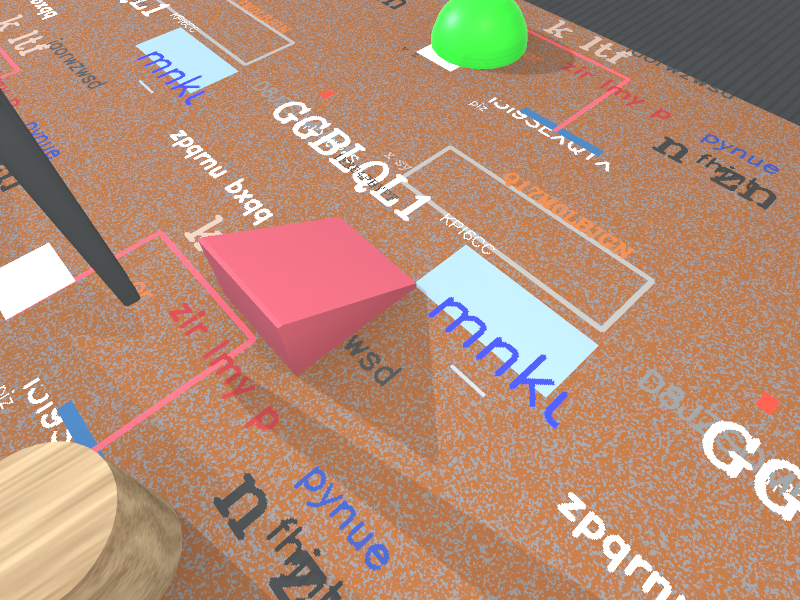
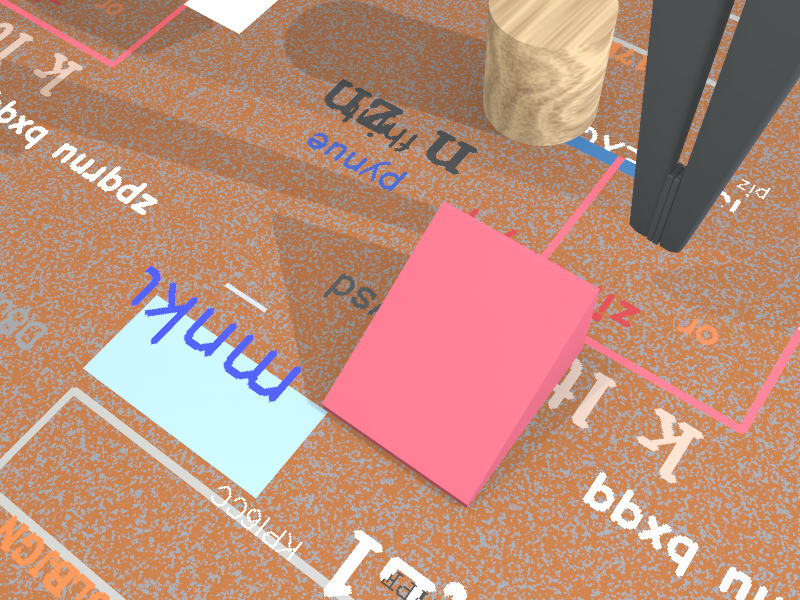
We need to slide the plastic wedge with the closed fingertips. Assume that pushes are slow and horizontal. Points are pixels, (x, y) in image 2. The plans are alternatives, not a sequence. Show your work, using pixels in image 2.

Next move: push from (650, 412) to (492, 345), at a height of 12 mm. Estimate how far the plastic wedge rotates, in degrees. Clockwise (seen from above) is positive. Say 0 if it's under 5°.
Center of mass: (472, 338)
Looking along the push, its line passes 1 mm right of the center of mass.
That leaves almost no lever to turn it.
Answer: 0

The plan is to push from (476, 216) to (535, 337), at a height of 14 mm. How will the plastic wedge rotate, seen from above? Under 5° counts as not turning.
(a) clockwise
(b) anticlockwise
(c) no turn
Center of mass: (472, 338)
Looking along the push, its line passes 18 mm left of the center of mass.
Pushing on the left turns it clockwise.
Answer: a

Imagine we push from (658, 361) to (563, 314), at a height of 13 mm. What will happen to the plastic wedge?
Center of mass: (472, 338)
Looking along the push, its line passes 22 mm right of the center of mass.
Pushing on the right turns it counterclockwise.
Answer: It slides, and turns counterclockwise by about 20° (seen from above).

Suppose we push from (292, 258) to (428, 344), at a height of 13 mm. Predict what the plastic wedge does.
Center of mass: (472, 338)
Looking along the push, its line passes 10 mm right of the center of mass.
Pushing on the right turns it counterclockwise.
Answer: It slides, and turns counterclockwise by about 15° (seen from above).

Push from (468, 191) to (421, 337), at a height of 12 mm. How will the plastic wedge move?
Center of mass: (472, 338)
Looking along the push, its line passes 16 mm right of the center of mass.
Pushing on the right turns it counterclockwise.
Answer: It slides, and turns counterclockwise by about 25° (seen from above).

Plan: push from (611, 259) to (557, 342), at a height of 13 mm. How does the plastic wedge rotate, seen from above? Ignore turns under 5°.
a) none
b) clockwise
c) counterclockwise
Center of mass: (472, 338)
Looking along the push, its line passes 23 mm left of the center of mass.
Pushing on the left turns it clockwise.
Answer: b
